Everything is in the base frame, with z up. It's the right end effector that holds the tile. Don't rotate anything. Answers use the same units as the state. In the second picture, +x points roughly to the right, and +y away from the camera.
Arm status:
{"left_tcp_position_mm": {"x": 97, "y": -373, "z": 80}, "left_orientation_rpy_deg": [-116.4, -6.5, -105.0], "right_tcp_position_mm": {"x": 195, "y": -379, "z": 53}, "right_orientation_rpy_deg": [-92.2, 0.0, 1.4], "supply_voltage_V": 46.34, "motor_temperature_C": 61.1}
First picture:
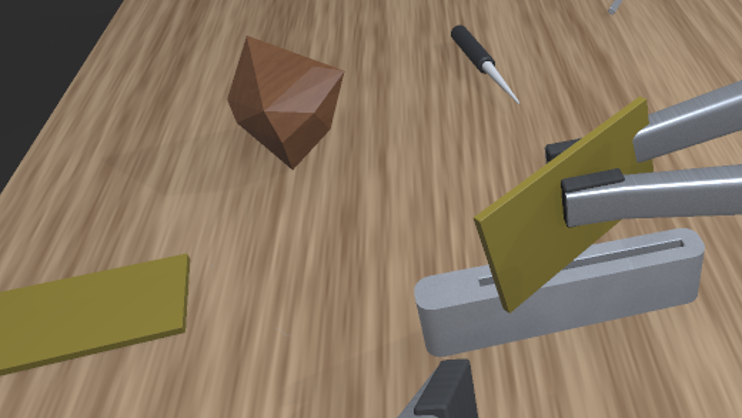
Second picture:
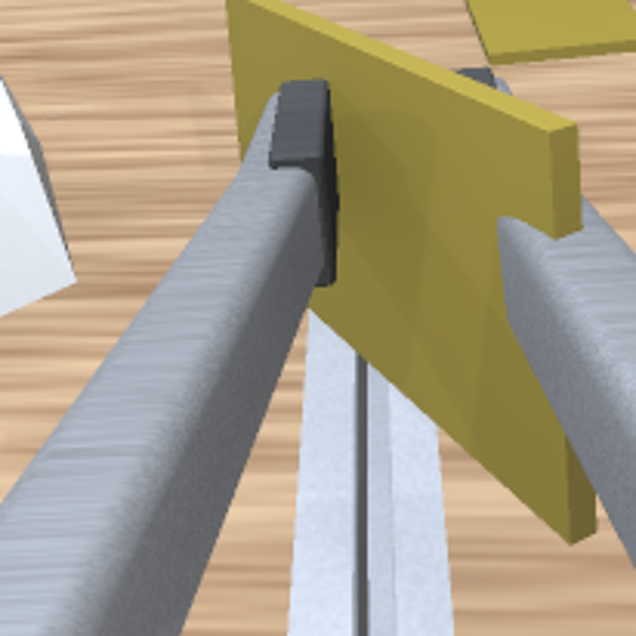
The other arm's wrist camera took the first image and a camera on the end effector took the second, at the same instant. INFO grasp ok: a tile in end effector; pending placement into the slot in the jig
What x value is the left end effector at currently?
97
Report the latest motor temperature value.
61.1 C
